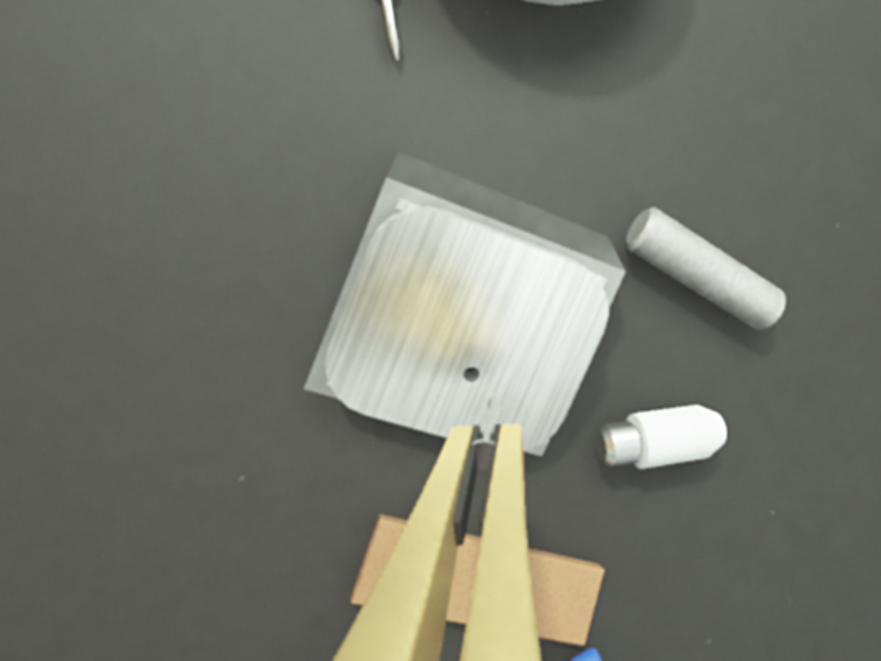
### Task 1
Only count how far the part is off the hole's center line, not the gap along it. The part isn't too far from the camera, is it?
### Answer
Yes, it is.
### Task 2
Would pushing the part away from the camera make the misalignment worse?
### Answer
Yes
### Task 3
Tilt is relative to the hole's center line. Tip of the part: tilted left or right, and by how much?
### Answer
Right by 13°
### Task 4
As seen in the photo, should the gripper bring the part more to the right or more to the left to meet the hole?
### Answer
It should bring it more to the left.
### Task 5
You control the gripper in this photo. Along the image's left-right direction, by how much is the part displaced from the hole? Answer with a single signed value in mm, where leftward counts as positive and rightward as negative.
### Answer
-6.1 mm
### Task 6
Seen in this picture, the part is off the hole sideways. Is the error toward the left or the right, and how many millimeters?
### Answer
Toward the right, 6.1 mm
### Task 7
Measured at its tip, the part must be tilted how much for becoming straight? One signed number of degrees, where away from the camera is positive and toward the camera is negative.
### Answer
+5°
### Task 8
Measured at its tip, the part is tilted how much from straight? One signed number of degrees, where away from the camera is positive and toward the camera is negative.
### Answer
-5°
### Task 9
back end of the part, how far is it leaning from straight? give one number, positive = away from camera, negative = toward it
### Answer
+5°
